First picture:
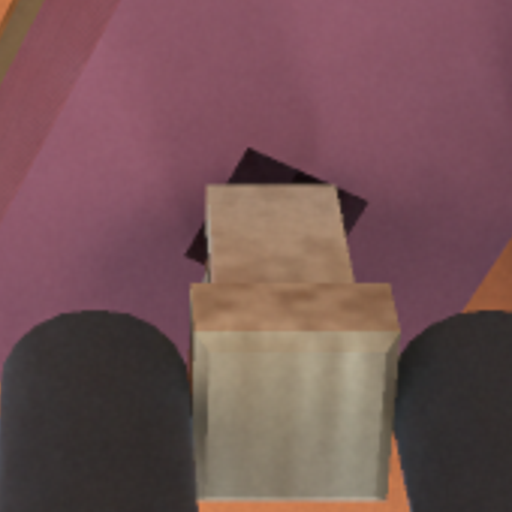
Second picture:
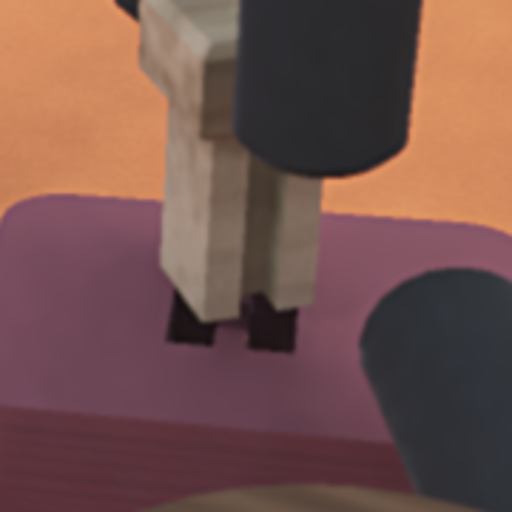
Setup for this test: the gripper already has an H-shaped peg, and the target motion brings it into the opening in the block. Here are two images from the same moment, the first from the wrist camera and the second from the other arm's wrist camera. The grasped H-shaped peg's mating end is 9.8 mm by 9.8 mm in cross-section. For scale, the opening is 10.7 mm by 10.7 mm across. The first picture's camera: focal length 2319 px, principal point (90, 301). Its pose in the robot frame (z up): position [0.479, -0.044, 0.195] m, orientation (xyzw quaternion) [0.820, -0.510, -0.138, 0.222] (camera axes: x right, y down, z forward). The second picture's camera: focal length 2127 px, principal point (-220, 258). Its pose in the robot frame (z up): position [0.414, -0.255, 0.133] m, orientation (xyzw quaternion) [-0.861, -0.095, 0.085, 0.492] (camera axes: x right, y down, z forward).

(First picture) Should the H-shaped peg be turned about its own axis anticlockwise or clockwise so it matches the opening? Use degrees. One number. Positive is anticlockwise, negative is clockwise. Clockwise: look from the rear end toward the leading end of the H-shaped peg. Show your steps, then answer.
Across its leading end, its midline runs from (205, 241) to (331, 241)
Matched to the opening, that would run from (212, 216) to (323, 265)
So it's rolled about 26° anticlockwise
So: -26
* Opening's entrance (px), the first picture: (275, 229)
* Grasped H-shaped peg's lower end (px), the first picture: (268, 241)
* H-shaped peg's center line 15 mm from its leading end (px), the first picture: (282, 341)
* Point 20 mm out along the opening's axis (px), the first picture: (295, 363)
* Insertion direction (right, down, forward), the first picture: [0.00, -0.50, 0.86]
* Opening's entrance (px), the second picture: (233, 315)
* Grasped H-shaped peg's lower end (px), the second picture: (235, 284)
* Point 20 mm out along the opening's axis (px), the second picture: (246, 105)
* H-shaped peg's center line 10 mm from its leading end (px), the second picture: (241, 181)
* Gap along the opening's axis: 2.6 mm
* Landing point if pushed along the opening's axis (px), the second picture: (233, 310)
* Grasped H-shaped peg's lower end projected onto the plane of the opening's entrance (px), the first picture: (266, 225)
